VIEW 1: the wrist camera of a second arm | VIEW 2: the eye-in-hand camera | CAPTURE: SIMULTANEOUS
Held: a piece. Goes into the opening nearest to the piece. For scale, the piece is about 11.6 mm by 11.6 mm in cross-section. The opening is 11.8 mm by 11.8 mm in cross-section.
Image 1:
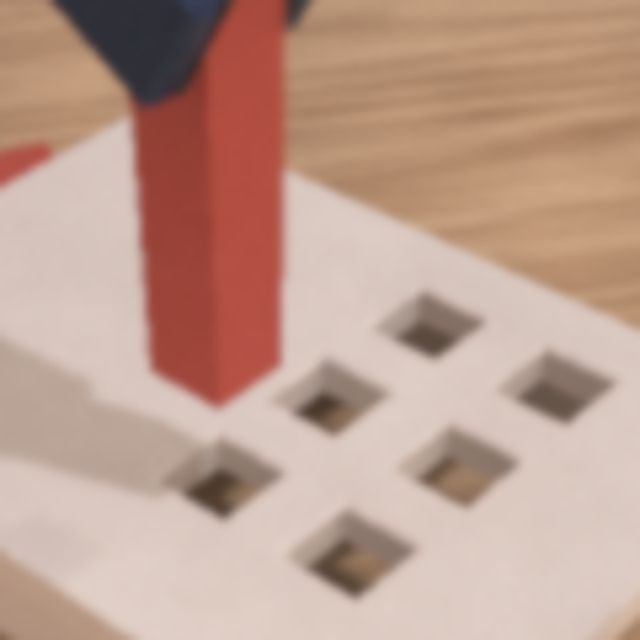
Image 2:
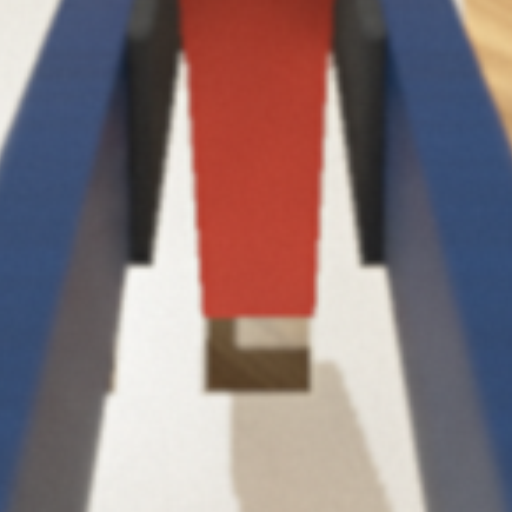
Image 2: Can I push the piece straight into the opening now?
Yes. It's lined up and straight, so push it straight in.
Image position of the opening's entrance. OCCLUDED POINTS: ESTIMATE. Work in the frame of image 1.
[221, 474]
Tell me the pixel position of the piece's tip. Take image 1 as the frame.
[216, 370]
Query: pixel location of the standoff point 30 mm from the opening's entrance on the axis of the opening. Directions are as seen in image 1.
[213, 275]
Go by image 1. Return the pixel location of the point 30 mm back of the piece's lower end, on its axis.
[208, 144]
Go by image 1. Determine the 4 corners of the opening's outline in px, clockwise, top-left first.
[156, 478], [218, 433], [285, 471], [223, 518]
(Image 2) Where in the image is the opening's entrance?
[258, 338]
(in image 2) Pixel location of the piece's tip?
[258, 264]
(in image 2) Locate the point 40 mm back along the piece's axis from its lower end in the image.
[257, 26]
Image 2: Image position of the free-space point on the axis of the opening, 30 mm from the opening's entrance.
[258, 193]
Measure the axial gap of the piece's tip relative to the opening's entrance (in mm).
16 mm
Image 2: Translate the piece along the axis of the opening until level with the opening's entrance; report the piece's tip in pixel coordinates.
[258, 338]
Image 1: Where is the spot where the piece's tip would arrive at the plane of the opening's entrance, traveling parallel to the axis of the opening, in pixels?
[220, 474]
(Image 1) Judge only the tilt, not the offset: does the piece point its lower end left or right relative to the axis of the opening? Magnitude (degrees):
left, 0.1 degrees
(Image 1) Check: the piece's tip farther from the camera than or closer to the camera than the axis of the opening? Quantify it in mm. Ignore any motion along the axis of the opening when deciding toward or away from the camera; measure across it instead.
0 mm
